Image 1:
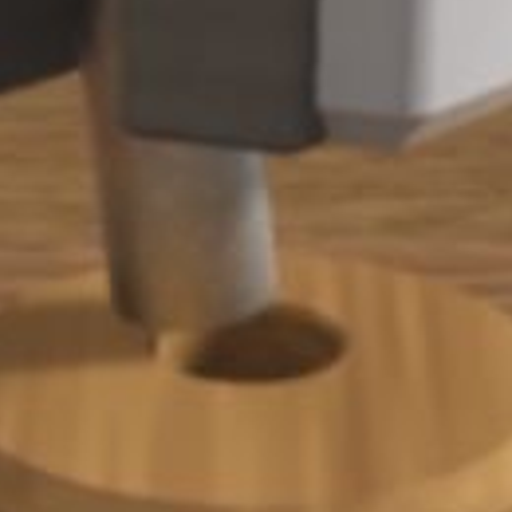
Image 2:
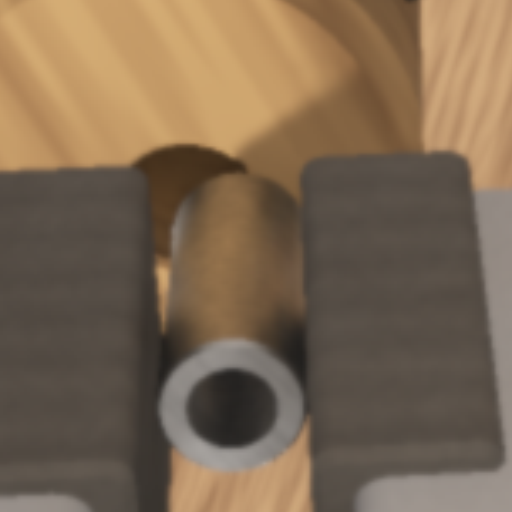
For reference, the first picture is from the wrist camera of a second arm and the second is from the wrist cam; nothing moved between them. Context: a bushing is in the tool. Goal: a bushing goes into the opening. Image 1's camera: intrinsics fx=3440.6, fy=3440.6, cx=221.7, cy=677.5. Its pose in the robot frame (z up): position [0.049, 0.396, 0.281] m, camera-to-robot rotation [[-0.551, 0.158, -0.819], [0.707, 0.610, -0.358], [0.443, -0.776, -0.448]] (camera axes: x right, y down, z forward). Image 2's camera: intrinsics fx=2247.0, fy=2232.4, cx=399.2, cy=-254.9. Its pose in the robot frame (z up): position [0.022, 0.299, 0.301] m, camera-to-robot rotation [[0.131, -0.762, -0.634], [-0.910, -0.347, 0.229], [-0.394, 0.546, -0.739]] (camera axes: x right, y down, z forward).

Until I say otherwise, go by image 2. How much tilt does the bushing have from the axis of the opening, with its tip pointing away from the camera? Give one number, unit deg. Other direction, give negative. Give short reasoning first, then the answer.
If it were straight, the bushing would be seen about 36° from end-on
It's seen about 29° from end-on
Its back end leans 36 - 29 = 7° towards the camera, so its tip points away from the camera
Answer: 7

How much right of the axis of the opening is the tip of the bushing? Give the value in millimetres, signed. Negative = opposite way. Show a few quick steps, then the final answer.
Tip at [240, 232], opening at [188, 207]
Gap along the axis ≈ 1.7 mm
Pushed straight in, it lands at [242, 214]
Its miss has a component of 54.2 px right
Scale that way ≈ 17.04 px/mm
Offset = 54.2 / 17.04 = 3.2 mm
Answer: 3.2

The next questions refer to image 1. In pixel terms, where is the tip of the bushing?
[193, 290]

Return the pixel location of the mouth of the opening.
[248, 341]

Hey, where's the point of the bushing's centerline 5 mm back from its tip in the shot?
[181, 194]

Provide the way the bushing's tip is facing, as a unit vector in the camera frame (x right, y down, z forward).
[0.10, 0.81, 0.58]

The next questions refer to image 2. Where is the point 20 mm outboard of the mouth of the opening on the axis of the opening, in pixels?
[154, 440]

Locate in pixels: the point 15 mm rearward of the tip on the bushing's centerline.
[233, 373]

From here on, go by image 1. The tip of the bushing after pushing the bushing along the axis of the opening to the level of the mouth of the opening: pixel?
[193, 324]

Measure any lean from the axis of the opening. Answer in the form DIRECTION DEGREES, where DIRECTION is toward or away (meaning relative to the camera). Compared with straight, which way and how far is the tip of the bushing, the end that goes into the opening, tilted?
away 5

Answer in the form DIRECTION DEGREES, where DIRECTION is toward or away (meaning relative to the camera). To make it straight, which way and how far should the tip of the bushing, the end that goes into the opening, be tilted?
toward 5
